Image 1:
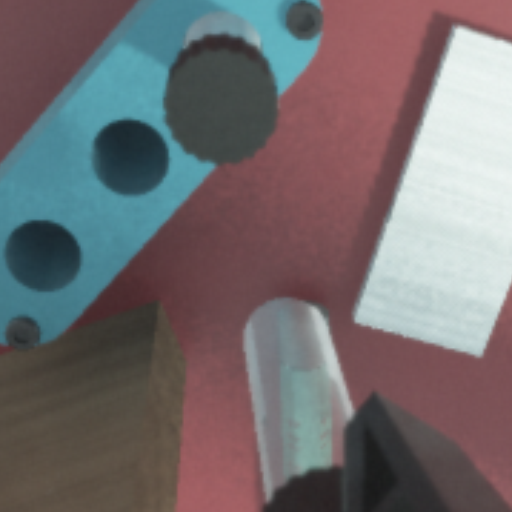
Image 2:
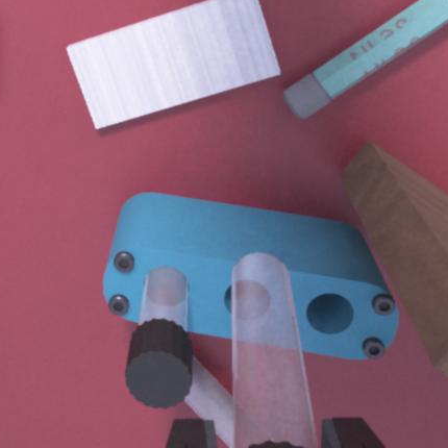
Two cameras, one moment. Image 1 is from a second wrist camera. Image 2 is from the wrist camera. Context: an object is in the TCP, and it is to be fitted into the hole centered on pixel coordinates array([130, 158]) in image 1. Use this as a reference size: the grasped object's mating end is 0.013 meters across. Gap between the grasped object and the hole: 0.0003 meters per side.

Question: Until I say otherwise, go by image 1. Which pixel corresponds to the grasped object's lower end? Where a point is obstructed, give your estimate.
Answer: [285, 335]
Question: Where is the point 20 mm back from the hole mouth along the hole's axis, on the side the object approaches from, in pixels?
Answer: [121, 191]
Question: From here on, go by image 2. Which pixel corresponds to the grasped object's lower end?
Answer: [260, 276]
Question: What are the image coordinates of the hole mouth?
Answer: [247, 300]
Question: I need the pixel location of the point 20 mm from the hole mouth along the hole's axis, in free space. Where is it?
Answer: [252, 344]
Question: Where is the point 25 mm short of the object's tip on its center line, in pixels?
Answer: [266, 344]
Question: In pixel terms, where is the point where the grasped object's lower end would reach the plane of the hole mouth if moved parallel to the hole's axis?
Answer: [248, 203]
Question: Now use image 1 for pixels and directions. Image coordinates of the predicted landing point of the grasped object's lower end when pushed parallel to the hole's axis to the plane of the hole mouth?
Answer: [277, 254]
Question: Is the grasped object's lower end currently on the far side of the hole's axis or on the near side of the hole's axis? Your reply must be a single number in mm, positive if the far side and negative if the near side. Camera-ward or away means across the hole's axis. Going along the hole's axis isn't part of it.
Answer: 15
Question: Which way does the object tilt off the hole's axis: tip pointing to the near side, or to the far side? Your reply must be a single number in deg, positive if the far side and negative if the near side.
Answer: 1
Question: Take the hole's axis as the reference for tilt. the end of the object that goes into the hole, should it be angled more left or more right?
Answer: right
